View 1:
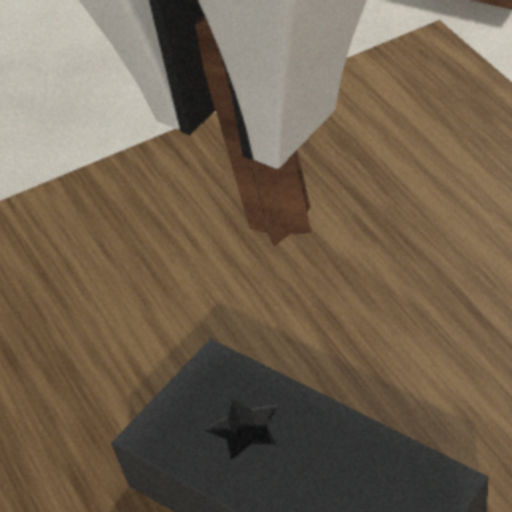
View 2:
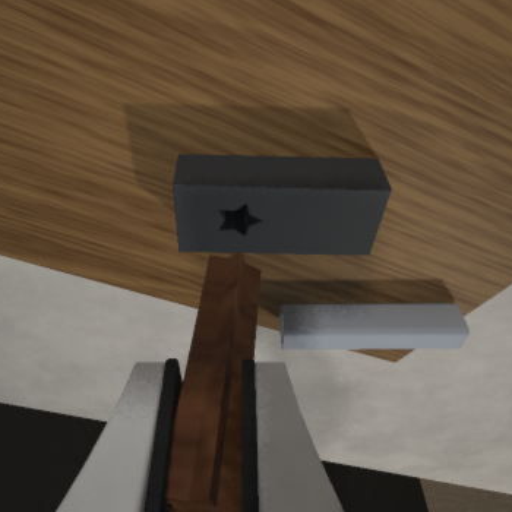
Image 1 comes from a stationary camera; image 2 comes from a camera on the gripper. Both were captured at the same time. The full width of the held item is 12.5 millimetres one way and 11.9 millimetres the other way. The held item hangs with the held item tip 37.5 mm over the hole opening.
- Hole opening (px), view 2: (238, 220)
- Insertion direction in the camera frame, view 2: [0.00, -0.61, 0.79]
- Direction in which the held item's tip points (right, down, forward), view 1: [0.10, 0.66, 0.74]
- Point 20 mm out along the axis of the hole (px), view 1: (229, 365)

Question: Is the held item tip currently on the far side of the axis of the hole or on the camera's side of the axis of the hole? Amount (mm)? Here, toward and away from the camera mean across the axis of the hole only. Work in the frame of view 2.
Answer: Camera's side, 23 mm

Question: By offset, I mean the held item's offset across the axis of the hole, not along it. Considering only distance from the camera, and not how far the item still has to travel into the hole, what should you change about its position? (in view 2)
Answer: Move it farther from the camera
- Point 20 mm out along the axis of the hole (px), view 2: (237, 268)
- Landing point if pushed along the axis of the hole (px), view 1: (303, 348)
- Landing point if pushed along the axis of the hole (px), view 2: (234, 167)

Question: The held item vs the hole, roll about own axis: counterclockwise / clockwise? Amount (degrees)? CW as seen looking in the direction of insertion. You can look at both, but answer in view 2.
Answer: Counterclockwise, 2°
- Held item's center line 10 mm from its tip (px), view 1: (273, 182)

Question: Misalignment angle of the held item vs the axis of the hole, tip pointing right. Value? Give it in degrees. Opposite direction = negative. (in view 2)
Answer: +6

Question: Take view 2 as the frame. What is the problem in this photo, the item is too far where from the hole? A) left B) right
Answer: A

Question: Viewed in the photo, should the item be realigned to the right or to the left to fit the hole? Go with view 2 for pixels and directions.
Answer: Right
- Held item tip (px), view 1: (283, 223)
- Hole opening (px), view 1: (244, 426)
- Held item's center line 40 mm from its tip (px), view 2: (202, 476)
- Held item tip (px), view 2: (232, 267)

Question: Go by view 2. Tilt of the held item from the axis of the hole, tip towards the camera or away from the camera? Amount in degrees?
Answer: Away, 1°
